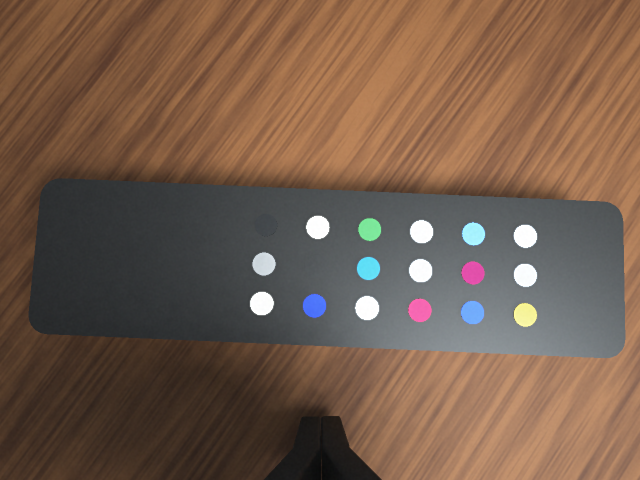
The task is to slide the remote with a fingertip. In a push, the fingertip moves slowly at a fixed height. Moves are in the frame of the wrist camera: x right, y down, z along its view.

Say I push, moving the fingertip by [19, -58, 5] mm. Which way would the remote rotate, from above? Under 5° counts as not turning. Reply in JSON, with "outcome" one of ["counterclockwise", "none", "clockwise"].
{"outcome": "counterclockwise"}

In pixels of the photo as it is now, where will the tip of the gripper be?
[376, 264]

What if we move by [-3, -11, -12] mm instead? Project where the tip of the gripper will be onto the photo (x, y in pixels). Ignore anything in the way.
[311, 422]
